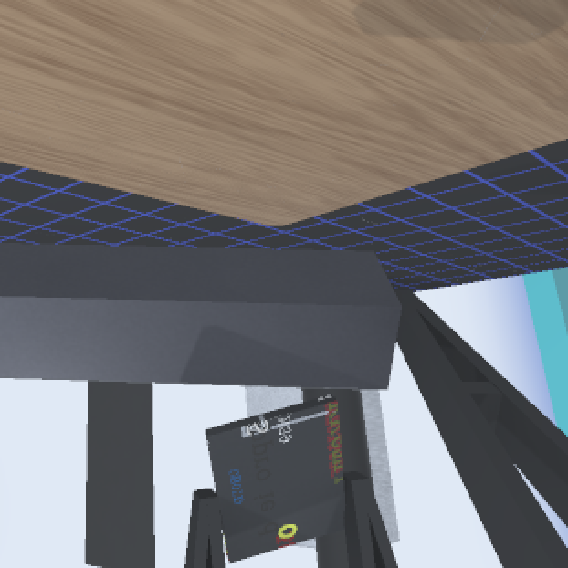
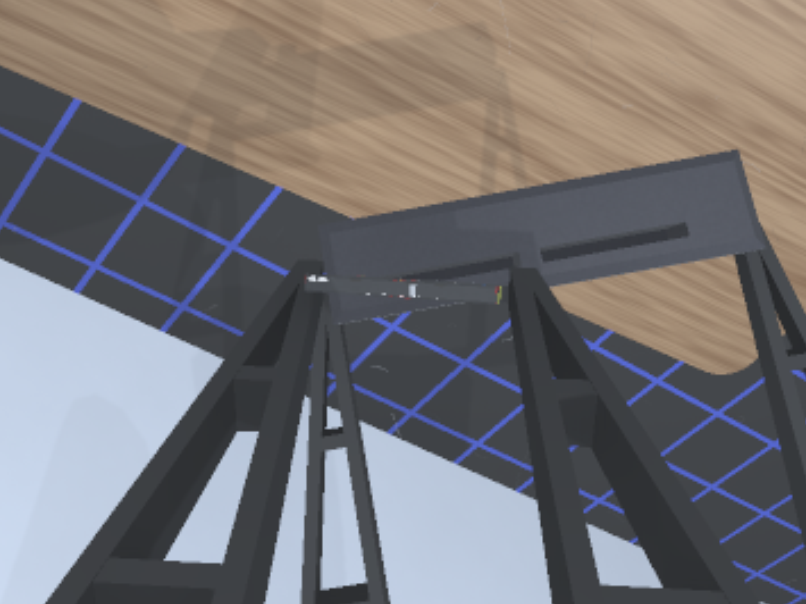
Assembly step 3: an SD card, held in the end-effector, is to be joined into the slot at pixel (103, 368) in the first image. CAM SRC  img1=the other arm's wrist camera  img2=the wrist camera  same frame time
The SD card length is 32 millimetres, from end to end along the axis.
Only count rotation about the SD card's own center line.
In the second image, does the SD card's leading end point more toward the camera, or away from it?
away

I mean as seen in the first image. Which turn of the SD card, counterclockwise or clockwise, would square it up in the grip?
clockwise
